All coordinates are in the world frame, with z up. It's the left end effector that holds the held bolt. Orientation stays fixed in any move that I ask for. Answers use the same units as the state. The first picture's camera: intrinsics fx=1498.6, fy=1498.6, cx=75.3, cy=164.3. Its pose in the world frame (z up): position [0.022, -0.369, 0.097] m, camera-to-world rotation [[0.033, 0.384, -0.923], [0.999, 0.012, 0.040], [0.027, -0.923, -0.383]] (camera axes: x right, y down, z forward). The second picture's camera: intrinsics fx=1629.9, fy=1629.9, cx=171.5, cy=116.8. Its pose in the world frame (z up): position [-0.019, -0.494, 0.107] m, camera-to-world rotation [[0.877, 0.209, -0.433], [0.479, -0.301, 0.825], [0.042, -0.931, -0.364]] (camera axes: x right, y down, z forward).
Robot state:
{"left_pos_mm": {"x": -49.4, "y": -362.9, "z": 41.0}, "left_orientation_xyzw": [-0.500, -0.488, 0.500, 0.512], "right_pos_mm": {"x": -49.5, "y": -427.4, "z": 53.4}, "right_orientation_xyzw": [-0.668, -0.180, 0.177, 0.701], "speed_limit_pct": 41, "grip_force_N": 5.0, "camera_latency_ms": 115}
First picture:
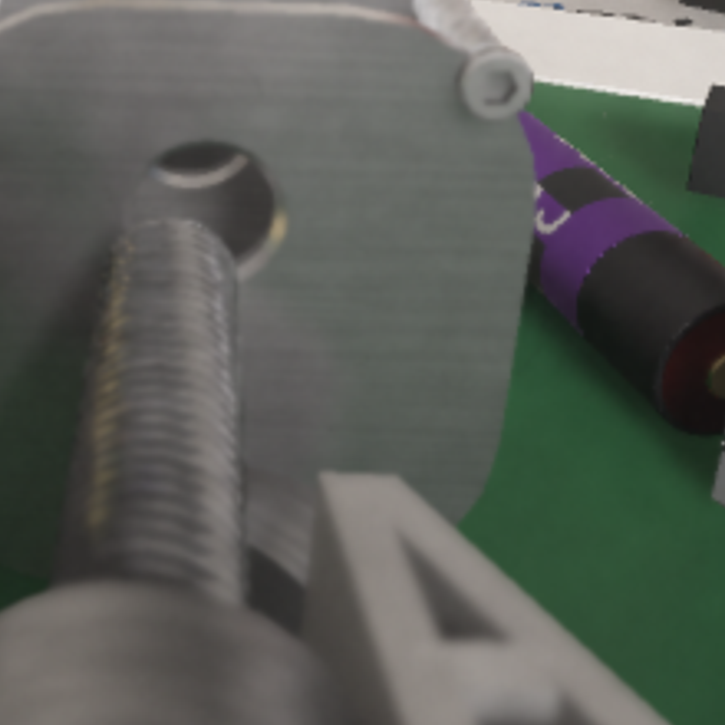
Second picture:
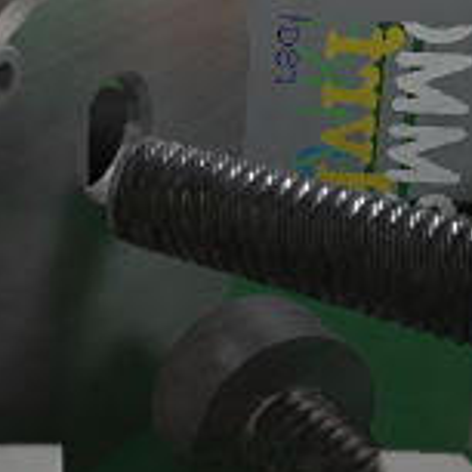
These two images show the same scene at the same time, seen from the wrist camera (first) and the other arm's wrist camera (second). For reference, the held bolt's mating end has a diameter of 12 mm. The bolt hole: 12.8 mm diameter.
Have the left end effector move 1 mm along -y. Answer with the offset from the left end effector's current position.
{"x": 0.0, "y": -1.0, "z": 0.0}
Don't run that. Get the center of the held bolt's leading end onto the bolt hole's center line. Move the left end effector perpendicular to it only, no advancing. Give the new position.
{"x": -49.2, "y": -359.8, "z": 44.7}
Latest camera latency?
115 ms
